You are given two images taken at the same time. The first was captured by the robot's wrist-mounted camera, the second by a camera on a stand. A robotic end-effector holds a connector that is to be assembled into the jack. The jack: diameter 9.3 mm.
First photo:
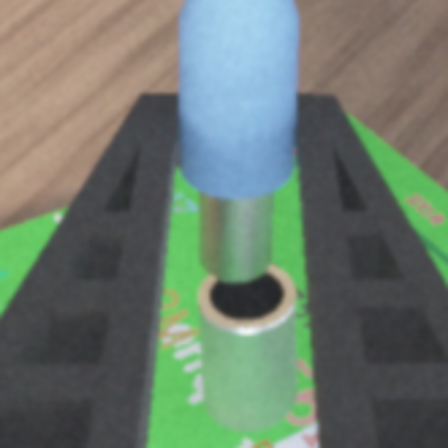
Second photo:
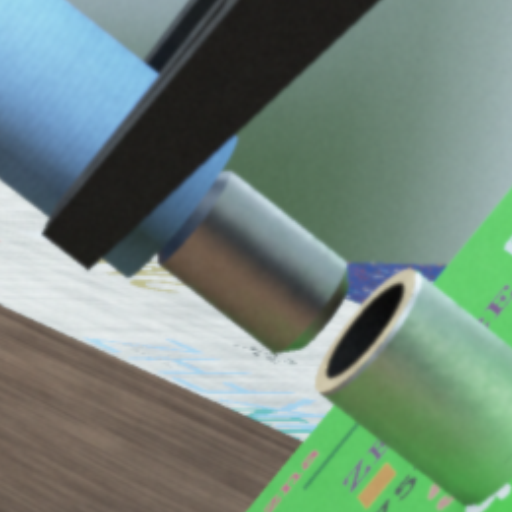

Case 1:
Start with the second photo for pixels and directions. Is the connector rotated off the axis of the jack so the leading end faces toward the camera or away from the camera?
Toward

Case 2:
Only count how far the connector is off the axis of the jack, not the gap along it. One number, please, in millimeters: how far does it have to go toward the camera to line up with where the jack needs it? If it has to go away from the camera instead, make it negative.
-1 mm
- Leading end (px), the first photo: (235,266)
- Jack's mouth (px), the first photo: (246,294)
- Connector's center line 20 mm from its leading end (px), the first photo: (237,118)
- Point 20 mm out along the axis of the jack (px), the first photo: (243,150)
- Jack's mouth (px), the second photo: (365,330)
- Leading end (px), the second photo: (322,318)
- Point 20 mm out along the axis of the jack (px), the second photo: (165,173)
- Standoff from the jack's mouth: 4 mm
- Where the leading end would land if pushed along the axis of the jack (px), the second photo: (356,345)
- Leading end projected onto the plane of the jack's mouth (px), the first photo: (236,290)

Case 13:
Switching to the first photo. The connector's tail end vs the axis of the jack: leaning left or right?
Right

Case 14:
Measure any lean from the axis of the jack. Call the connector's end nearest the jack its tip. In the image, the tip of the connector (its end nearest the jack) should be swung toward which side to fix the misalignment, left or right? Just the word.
right

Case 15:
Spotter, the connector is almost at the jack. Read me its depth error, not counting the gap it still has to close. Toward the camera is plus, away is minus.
-1 mm

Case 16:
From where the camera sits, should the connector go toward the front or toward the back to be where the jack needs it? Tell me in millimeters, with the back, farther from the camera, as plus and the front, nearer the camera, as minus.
-1 mm
